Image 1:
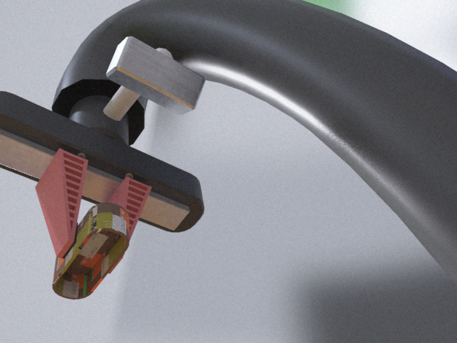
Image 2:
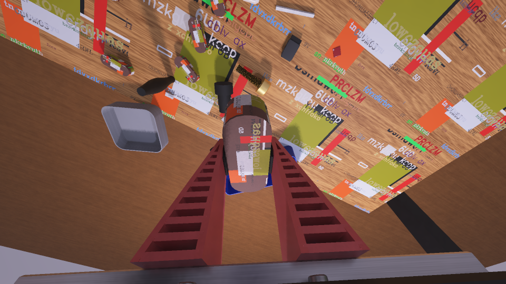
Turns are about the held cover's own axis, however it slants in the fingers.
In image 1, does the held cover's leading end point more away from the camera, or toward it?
toward
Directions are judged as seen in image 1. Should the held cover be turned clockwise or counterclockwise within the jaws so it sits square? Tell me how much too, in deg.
0.0 deg
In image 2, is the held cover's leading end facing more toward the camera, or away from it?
away
